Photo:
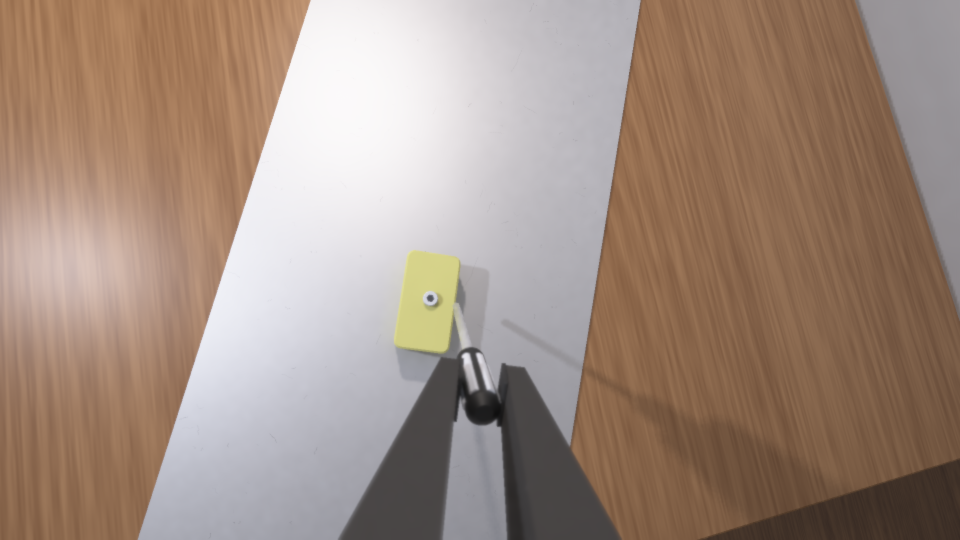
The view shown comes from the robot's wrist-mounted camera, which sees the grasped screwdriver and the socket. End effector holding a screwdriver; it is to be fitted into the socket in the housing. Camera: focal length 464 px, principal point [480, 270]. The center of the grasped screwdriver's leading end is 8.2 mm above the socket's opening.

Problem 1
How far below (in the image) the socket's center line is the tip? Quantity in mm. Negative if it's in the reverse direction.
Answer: 5.1
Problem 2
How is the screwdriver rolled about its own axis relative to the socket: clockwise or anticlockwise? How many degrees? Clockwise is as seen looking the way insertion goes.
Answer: Unclear from this view: probably between 21° clockwise and 11° anticlockwise. I'd look again from closer, or from another side.
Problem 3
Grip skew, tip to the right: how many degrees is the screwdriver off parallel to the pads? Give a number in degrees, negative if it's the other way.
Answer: -6
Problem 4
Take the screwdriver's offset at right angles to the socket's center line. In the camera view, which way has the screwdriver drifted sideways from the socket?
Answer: To the right
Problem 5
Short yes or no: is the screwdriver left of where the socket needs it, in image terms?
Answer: No
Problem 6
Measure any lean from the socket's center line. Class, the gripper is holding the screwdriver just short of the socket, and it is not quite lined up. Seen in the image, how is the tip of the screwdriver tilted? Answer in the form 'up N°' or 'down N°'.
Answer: up 20°
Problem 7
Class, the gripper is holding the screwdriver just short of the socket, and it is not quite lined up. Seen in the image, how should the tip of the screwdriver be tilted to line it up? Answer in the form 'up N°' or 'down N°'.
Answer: down 20°
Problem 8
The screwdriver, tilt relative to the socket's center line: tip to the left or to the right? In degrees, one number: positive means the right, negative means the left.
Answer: 2
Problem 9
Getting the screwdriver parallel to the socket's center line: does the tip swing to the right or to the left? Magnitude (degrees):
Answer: 2° left
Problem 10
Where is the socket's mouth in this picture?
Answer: [430, 298]
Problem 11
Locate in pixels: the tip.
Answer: [456, 305]
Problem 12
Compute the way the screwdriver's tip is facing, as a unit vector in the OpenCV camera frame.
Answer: [-0.12, -0.19, 0.97]
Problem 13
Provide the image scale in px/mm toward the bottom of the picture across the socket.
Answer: 1.6
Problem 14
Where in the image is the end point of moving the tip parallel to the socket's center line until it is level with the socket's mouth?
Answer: [454, 307]
